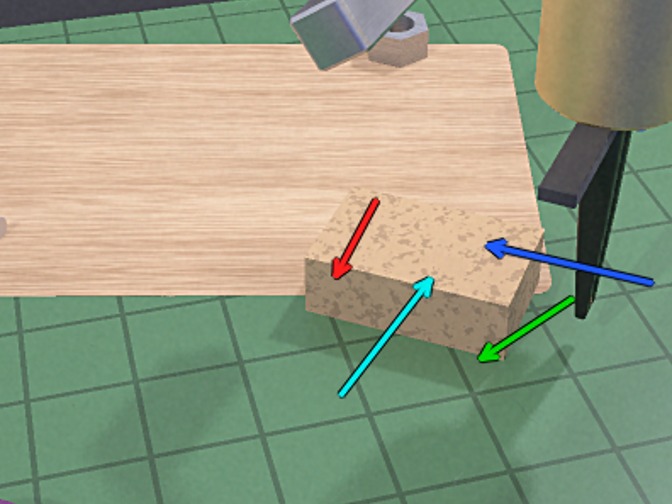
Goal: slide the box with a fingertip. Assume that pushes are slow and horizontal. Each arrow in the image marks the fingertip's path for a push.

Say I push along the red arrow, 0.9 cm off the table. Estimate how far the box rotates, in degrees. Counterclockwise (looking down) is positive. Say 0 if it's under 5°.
39
